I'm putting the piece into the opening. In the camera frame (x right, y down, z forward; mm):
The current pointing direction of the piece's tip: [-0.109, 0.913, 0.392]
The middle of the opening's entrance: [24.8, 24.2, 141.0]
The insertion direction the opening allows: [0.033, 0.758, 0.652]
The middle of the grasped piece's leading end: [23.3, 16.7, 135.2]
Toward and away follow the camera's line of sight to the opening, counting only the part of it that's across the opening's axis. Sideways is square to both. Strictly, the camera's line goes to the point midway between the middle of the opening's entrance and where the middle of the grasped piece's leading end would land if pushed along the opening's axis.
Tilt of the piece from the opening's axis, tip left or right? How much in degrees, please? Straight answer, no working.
Left, 4.1 degrees

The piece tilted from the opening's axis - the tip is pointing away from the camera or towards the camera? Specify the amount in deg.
Towards, 18.8 degrees

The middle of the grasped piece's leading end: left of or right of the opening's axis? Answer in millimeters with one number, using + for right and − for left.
-1.2
